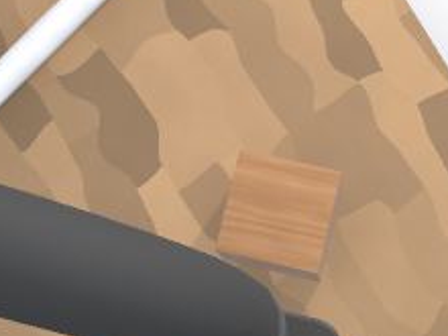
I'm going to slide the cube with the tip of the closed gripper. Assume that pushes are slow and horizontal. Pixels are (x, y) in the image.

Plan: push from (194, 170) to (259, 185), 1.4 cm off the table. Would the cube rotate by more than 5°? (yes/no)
yes
